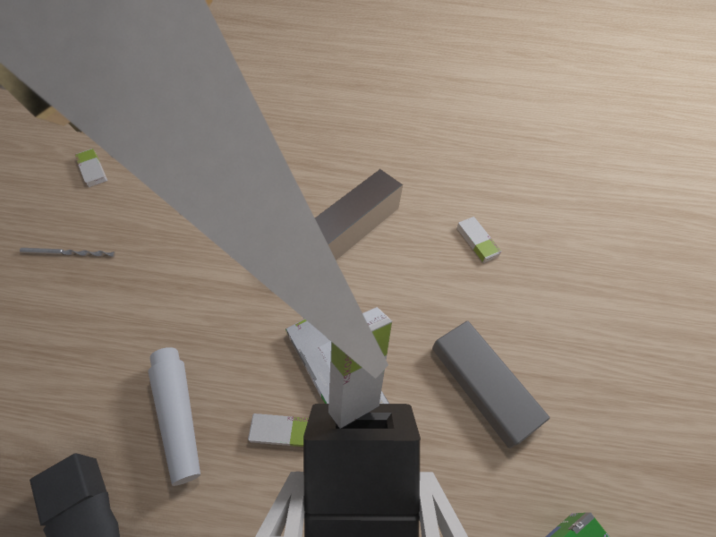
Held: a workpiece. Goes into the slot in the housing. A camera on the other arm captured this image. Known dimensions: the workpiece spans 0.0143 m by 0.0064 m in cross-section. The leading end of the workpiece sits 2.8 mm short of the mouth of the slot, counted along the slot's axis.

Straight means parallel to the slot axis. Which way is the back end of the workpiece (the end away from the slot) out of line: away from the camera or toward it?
Toward it

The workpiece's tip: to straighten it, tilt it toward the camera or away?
Toward, by 31°.

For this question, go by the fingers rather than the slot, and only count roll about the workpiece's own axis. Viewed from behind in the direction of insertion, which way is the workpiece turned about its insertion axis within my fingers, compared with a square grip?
Anticlockwise

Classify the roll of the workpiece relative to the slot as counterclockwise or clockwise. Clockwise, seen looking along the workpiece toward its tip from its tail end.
counterclockwise
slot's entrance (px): [361, 420]
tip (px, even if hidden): [353, 410]
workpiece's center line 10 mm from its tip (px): [356, 389]
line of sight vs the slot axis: 65°
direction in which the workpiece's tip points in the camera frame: [-0.07, 0.82, 0.57]
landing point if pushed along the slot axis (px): [353, 419]
